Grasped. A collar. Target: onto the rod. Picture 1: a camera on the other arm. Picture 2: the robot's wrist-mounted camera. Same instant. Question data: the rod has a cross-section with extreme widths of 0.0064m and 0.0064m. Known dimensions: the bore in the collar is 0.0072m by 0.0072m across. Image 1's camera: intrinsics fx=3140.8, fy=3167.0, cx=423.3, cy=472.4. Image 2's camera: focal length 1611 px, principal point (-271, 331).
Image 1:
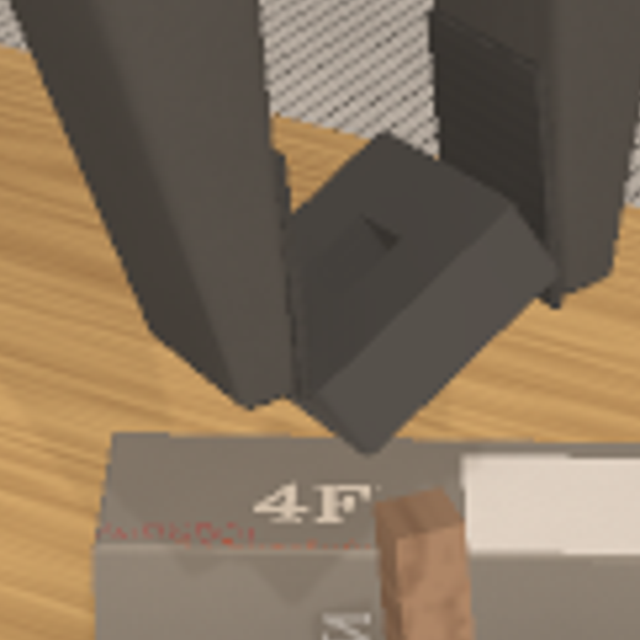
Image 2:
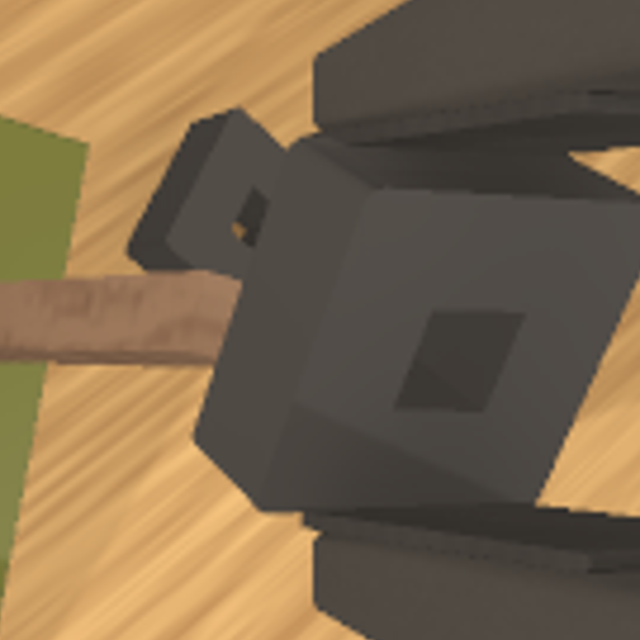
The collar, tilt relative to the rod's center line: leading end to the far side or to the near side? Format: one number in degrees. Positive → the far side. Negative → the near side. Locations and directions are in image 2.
6
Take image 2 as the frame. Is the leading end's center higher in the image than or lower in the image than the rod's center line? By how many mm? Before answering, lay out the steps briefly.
Leading end at (378, 301), rod at (230, 320)
Gap along the axis ≈ 17.4 mm
Pushed straight on, it lands at (206, 305)
Its miss has a component of 14.8 px toward the top of the picture
Scale that way ≈ 12.92 px/mm
Offset = 14.8 / 12.92 = 1.1 mm
Answer: 1.1 mm higher
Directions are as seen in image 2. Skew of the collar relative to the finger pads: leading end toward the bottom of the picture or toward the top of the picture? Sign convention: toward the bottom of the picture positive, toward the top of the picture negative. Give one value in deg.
-28
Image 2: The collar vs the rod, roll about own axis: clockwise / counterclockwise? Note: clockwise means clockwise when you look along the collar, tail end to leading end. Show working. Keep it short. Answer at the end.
Across its leading end, its midline runs from (324, 444) to (437, 144)
Matched to the rod, that would run from (295, 440) to (467, 150)
So it's rolled about 13° counterclockwise
Answer: Counterclockwise
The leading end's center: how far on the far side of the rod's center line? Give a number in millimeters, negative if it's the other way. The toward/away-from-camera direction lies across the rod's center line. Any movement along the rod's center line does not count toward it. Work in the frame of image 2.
-2.3
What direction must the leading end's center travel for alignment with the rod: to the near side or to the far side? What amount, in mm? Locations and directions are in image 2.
2.3 mm to the far side
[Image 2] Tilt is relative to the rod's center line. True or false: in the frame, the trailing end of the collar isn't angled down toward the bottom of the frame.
False
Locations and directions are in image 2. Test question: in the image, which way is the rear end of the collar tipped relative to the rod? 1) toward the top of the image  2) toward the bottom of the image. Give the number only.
2
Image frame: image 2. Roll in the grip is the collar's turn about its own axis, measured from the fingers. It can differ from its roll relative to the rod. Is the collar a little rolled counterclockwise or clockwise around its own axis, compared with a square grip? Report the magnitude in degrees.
1° clockwise
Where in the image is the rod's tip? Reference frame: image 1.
(418, 513)
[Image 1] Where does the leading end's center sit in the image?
(402, 323)
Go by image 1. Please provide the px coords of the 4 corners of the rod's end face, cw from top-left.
(372, 503), (441, 487), (465, 523), (395, 540)
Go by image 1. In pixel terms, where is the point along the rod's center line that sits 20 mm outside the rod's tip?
(402, 311)
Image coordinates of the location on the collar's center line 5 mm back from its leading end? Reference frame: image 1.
(371, 283)
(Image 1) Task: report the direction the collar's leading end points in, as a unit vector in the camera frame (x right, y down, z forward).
[0.50, 0.63, 0.59]
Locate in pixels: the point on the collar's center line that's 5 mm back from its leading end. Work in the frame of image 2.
(424, 336)
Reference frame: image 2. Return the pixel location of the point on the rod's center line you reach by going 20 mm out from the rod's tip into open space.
(434, 317)
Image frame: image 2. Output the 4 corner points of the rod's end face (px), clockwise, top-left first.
(205, 270), (269, 289), (255, 369), (190, 351)
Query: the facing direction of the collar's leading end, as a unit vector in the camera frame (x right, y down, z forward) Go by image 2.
[-0.26, -0.47, 0.85]
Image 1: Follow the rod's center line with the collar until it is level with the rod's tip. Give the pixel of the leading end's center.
(415, 497)
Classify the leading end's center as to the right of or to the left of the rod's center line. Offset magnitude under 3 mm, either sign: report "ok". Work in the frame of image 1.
ok
